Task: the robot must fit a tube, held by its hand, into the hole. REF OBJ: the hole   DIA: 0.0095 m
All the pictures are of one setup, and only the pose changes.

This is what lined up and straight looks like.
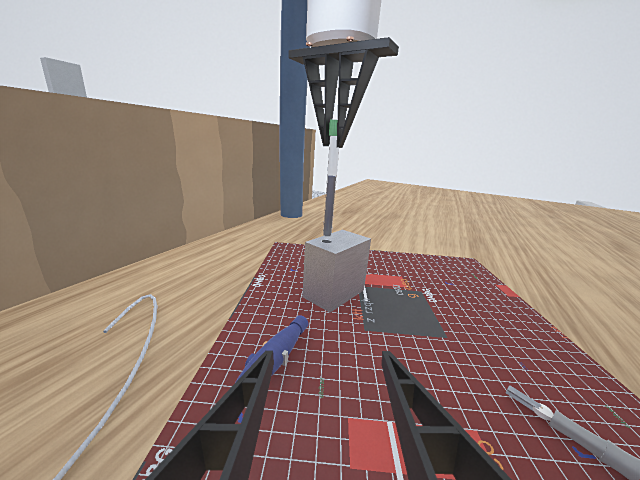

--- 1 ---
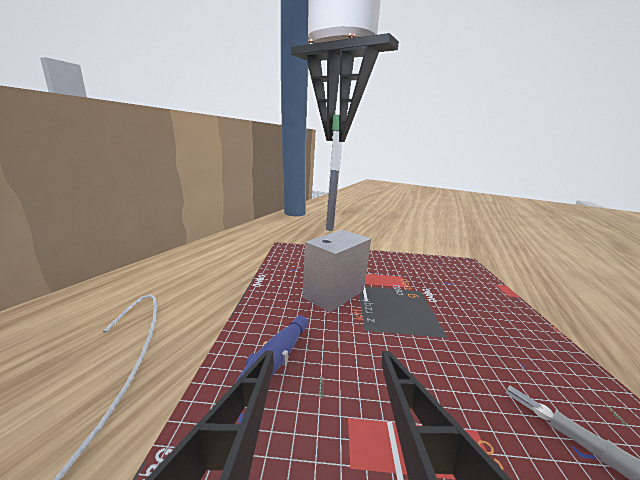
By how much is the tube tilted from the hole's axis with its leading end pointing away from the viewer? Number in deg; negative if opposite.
-4

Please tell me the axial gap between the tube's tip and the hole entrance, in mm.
10.4

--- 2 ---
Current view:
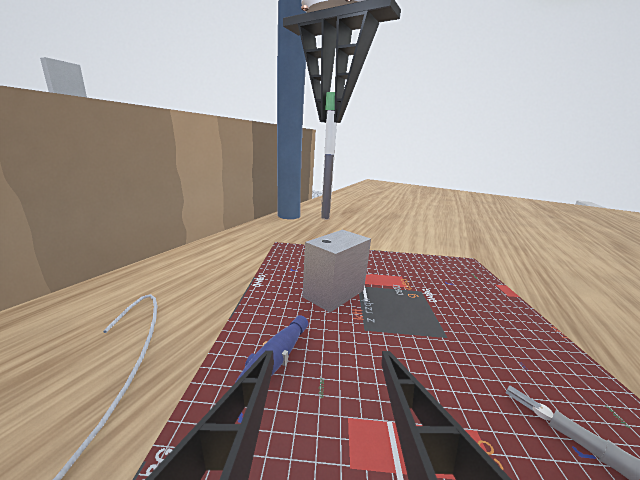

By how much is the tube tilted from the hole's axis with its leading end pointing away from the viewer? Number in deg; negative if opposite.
2

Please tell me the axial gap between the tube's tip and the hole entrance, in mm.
24.5

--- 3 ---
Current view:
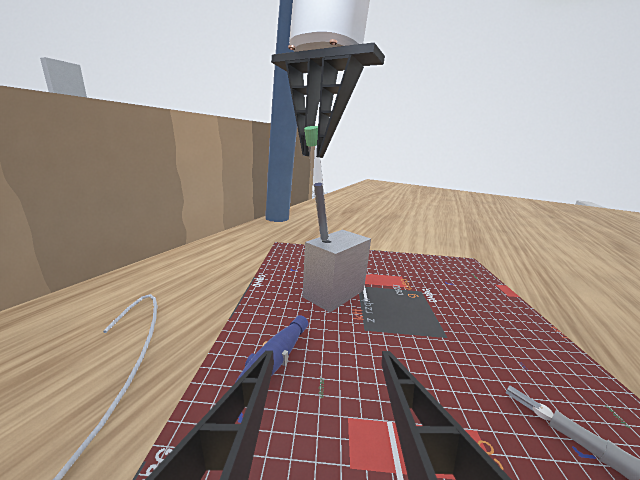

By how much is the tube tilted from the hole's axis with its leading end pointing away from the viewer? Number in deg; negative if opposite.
15

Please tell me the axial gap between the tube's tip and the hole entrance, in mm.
2.4

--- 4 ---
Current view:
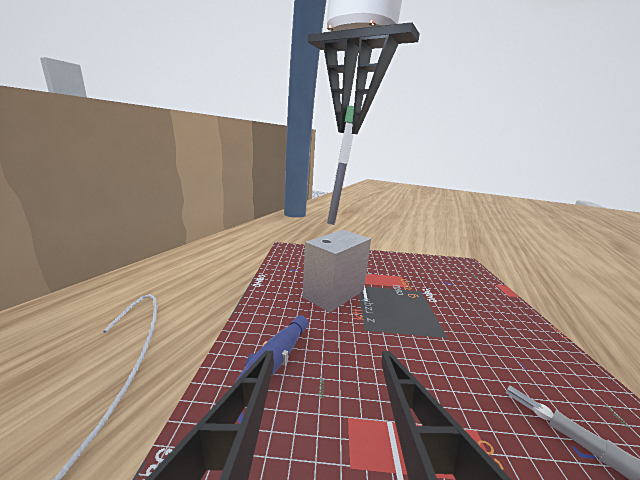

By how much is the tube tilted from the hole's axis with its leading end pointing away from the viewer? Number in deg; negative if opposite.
-3

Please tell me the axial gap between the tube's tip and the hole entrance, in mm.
17.8

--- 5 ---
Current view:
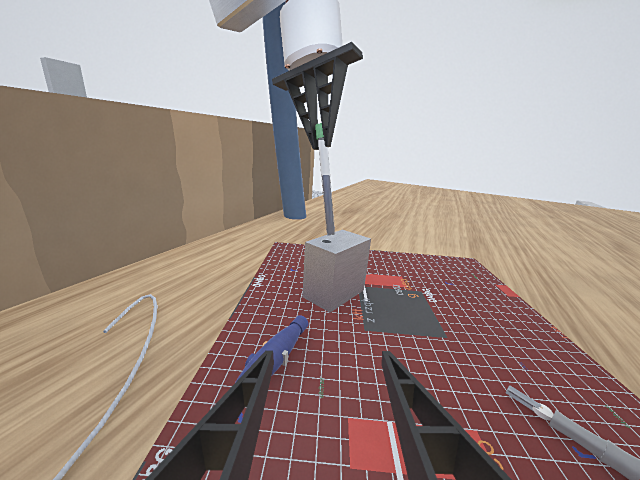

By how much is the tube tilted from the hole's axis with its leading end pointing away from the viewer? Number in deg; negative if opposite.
-13

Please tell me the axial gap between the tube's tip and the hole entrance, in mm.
6.5

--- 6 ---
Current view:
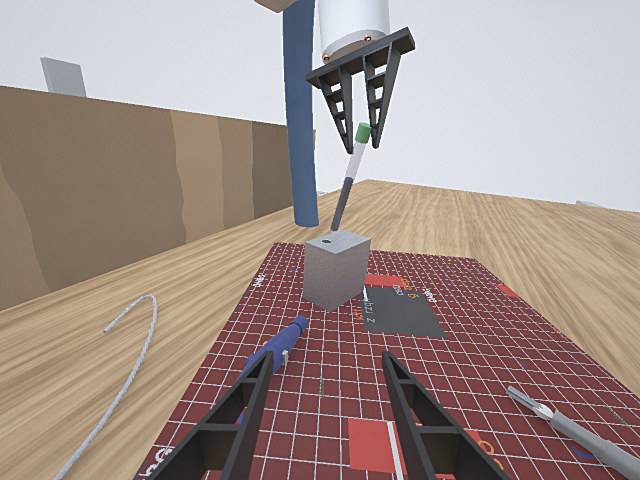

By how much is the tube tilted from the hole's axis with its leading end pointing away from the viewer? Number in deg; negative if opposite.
18

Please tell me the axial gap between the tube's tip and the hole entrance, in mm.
8.8
